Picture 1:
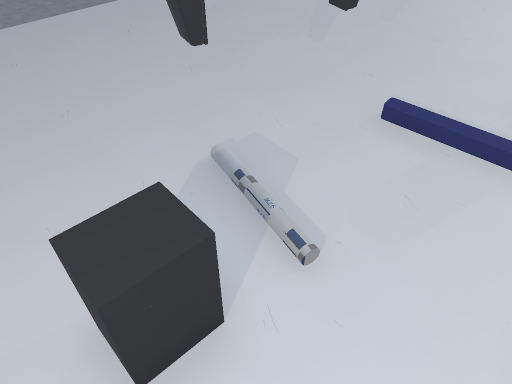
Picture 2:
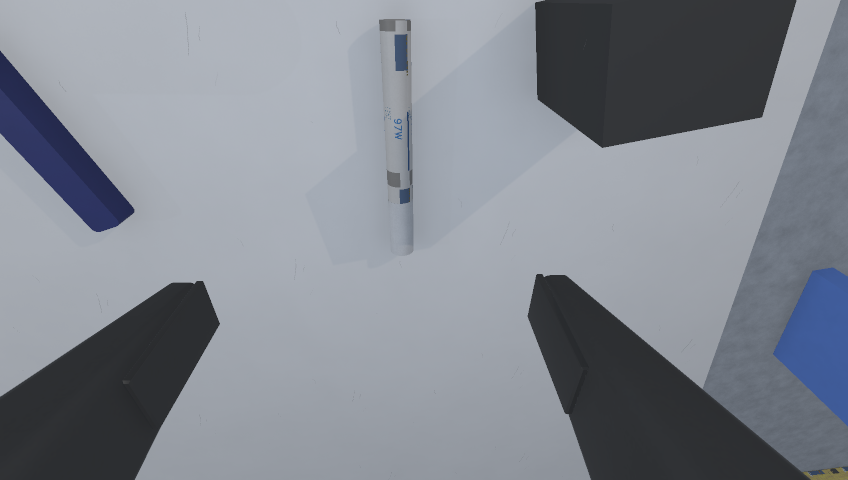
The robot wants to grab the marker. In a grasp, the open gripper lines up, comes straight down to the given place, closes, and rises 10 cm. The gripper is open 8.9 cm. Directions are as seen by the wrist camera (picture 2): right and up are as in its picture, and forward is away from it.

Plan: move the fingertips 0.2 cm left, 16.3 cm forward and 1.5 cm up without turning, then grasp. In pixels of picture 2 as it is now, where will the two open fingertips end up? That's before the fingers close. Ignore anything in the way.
(339, 243) and (463, 241)

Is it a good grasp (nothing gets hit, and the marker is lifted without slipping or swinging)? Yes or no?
Yes
